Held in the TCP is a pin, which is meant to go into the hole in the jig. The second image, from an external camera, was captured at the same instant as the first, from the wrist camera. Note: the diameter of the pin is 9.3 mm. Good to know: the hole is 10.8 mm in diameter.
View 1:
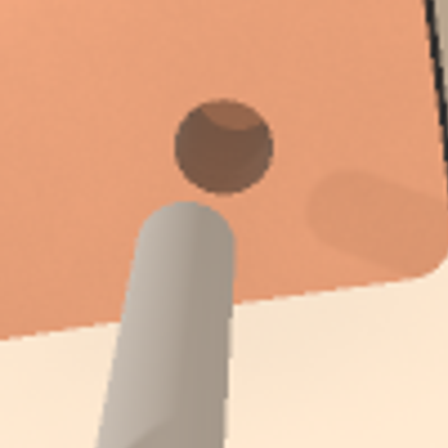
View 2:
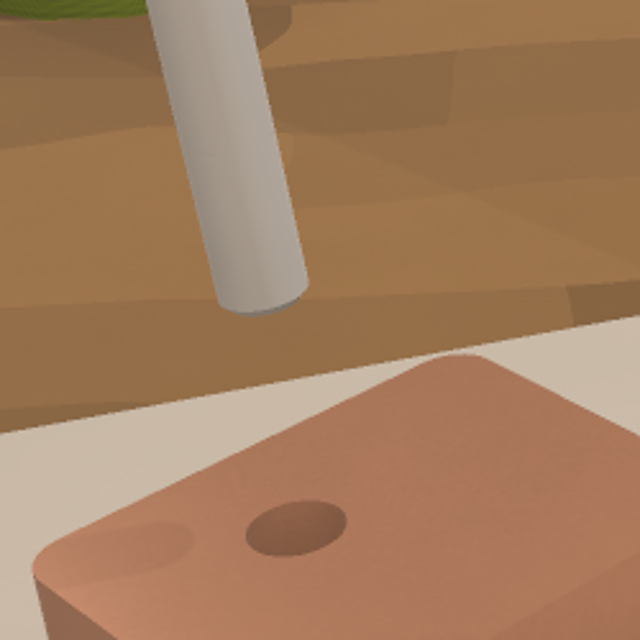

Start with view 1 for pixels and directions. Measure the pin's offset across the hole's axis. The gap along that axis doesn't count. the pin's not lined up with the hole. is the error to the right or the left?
to the left
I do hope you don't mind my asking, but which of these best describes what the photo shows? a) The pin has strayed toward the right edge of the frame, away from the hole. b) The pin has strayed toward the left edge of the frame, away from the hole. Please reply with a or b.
b
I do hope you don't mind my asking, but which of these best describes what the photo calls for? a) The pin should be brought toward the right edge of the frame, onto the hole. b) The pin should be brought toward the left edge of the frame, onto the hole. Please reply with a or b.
a
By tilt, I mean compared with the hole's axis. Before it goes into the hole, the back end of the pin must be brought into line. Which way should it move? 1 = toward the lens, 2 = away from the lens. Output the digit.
1
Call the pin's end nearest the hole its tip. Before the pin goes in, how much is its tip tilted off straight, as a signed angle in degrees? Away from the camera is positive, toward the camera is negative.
-3°
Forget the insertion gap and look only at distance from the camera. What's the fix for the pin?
Move it toward the camera.
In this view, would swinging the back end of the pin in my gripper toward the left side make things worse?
No
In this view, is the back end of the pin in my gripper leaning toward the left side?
No
